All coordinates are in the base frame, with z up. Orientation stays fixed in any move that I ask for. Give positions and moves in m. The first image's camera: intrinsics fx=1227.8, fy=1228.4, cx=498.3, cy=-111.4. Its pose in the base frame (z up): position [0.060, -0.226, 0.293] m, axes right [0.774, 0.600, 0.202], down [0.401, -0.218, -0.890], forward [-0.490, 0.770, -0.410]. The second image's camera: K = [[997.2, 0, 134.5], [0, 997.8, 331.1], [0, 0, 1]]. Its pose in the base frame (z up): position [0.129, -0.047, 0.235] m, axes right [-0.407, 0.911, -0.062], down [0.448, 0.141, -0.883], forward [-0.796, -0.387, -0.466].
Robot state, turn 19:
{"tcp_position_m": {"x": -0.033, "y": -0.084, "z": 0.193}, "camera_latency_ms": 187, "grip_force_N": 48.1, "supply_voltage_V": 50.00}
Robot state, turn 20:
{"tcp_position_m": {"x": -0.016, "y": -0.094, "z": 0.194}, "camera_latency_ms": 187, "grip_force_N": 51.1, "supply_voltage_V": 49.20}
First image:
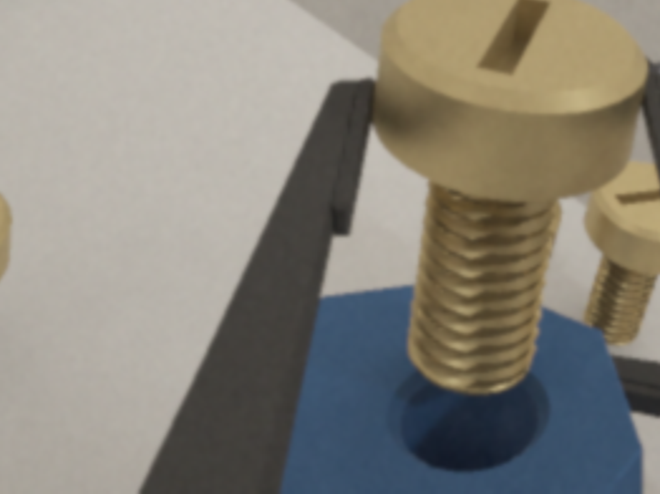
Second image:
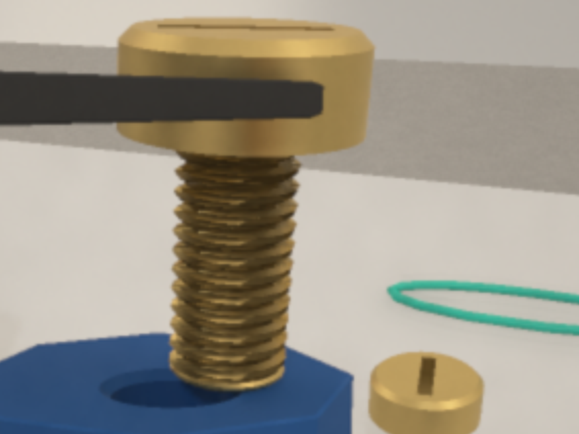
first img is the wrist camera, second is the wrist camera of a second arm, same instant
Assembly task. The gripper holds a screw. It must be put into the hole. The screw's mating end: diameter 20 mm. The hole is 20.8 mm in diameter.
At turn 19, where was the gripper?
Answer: {"x": -0.033, "y": -0.084, "z": 0.193}
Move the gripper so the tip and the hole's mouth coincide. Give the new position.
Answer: {"x": -0.010, "y": -0.102, "z": 0.193}
